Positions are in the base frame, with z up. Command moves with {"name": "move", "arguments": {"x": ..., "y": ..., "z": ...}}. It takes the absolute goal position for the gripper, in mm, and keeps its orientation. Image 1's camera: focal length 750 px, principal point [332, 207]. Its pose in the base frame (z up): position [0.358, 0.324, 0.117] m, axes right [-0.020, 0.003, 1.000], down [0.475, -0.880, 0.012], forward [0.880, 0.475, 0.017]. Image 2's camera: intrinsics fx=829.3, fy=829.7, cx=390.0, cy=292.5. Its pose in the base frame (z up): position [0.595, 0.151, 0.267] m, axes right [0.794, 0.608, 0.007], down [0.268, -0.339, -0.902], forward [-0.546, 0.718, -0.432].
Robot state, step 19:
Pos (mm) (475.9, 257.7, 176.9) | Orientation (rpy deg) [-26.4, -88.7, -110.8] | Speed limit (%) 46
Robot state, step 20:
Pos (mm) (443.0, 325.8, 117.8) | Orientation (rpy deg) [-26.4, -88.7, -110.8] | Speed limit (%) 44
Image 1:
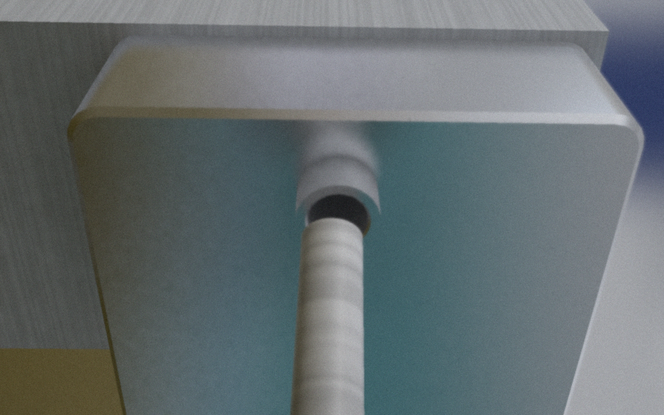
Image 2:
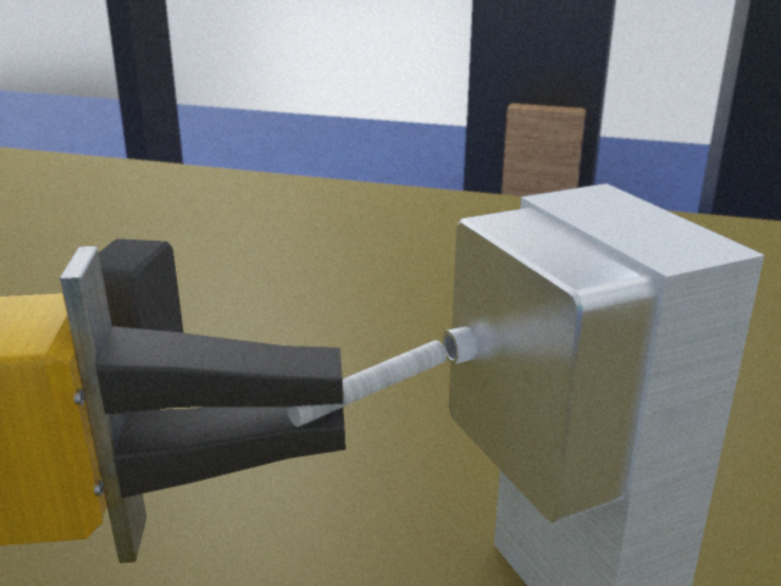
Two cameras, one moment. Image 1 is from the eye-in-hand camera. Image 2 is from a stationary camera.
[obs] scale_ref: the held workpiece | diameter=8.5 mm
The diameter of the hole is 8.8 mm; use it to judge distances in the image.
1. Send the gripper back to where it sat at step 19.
{"name": "move", "arguments": {"x": 475.9, "y": 257.7, "z": 176.9}}
